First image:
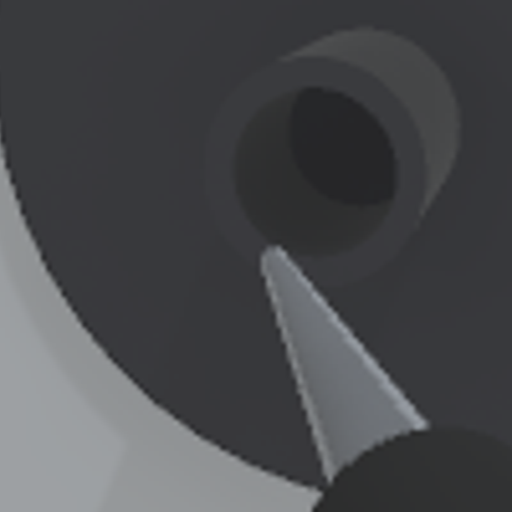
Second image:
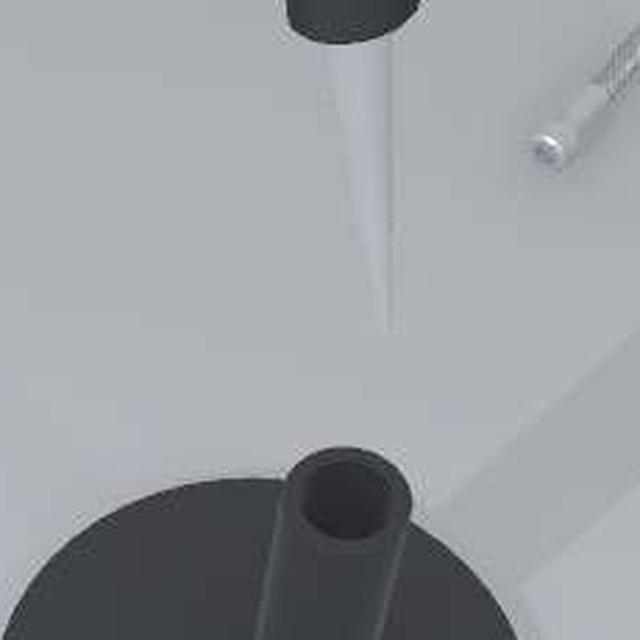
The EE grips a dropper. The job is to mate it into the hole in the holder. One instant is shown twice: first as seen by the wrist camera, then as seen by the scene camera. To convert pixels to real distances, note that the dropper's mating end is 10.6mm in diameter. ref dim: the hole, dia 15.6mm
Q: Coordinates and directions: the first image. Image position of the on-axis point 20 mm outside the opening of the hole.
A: (293, 192)

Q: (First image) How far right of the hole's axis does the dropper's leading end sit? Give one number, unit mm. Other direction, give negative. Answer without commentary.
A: 0.4

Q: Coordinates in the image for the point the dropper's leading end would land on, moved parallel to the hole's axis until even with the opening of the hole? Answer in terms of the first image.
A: (320, 208)

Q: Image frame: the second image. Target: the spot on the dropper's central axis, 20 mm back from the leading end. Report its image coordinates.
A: (373, 210)

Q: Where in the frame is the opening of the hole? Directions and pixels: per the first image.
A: (315, 173)

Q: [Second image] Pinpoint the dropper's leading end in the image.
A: (385, 326)

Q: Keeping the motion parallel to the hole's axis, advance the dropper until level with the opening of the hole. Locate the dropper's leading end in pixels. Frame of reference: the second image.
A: (350, 483)

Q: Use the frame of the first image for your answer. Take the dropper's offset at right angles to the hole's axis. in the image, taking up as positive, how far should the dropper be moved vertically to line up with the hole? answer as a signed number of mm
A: +3.3 mm

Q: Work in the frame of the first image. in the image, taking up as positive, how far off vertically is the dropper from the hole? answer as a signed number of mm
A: -3.3 mm

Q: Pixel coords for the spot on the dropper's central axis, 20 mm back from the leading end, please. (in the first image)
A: (326, 358)

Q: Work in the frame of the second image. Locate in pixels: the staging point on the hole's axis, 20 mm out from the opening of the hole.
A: (362, 429)

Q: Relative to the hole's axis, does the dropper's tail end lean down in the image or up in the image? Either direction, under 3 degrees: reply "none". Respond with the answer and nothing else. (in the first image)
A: Down

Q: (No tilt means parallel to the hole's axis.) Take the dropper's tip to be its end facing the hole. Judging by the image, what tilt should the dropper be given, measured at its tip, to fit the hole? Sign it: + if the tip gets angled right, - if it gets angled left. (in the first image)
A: 17°

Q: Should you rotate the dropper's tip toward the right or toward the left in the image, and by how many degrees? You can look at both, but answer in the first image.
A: Toward the right, 17°

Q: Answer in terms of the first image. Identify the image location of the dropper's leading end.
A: (272, 259)

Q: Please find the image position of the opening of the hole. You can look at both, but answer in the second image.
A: (347, 500)

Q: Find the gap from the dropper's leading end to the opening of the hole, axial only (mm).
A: 42.6
